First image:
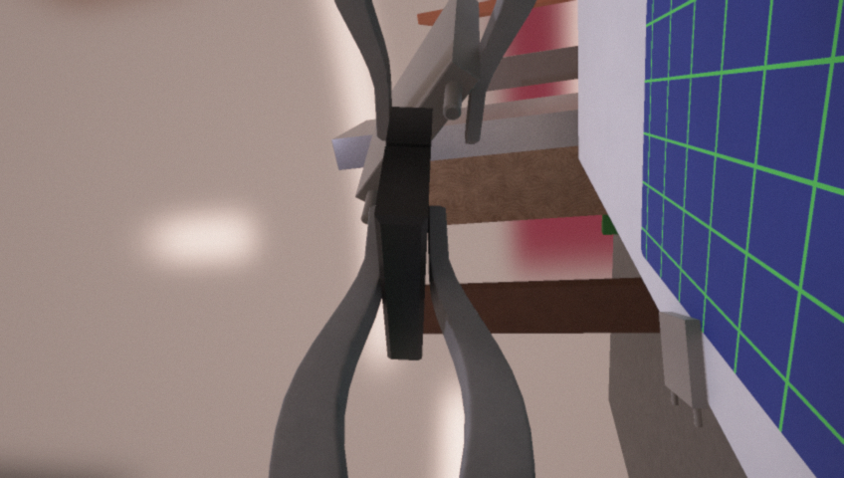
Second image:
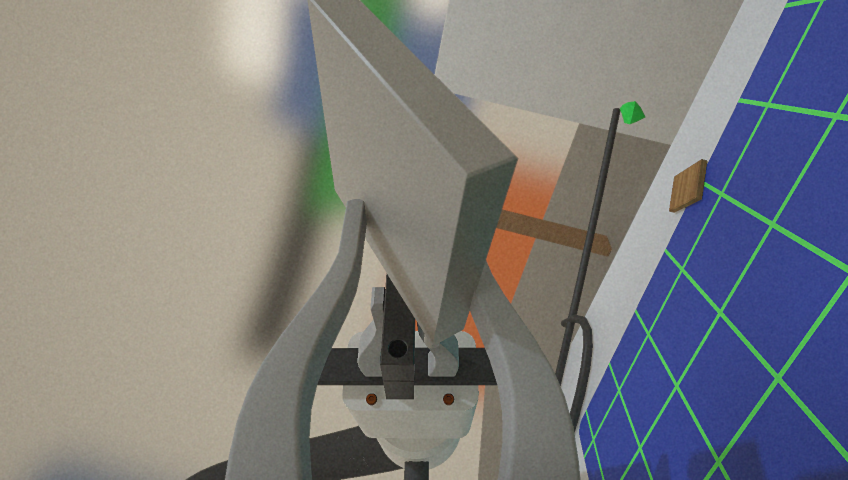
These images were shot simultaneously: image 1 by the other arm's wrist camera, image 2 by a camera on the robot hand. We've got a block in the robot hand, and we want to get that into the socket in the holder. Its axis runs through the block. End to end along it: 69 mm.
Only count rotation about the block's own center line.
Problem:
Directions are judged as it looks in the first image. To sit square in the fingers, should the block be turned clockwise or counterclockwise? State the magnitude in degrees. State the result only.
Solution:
Counterclockwise, 31°
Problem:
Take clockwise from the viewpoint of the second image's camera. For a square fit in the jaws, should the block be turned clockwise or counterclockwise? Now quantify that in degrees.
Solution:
Clockwise, 31°
